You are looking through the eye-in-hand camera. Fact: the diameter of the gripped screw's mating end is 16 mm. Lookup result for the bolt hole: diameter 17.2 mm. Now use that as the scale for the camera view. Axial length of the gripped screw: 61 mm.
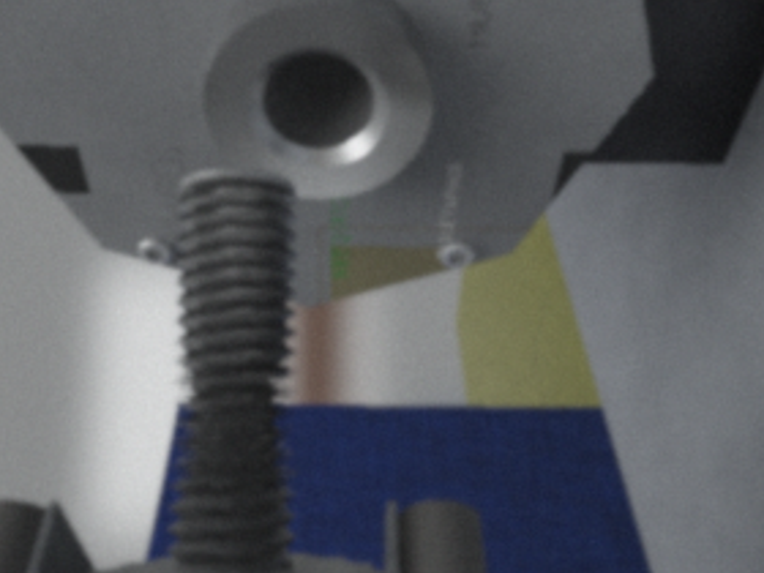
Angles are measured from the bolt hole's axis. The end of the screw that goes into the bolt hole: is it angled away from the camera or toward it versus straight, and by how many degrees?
Toward the camera, 33°
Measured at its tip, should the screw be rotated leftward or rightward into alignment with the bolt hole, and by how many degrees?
Rightward, 5°
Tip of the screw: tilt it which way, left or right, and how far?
5° to the right
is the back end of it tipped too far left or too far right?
right
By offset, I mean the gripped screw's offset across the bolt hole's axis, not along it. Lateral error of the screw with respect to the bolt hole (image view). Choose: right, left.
Left
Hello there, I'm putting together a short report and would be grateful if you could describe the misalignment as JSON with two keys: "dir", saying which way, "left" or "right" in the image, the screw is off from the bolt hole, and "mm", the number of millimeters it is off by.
{"dir": "left", "mm": 10.1}
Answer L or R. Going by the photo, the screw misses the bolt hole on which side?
L
